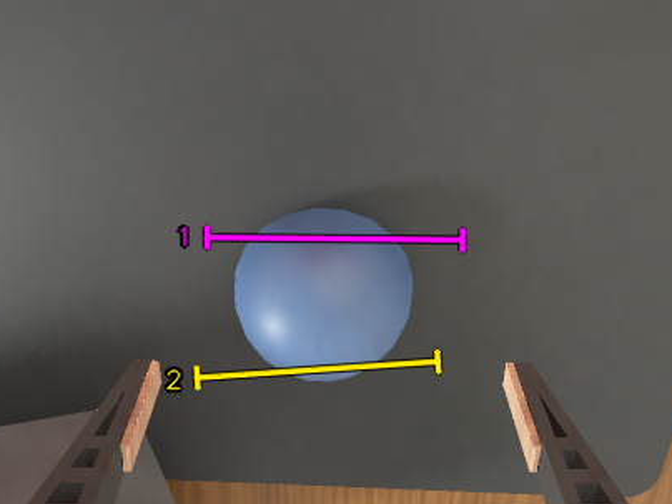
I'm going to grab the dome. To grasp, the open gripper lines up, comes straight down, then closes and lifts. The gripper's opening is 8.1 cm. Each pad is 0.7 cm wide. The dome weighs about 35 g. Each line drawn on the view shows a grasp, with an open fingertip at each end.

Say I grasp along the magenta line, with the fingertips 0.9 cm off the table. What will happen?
It slips out as the fingers close.
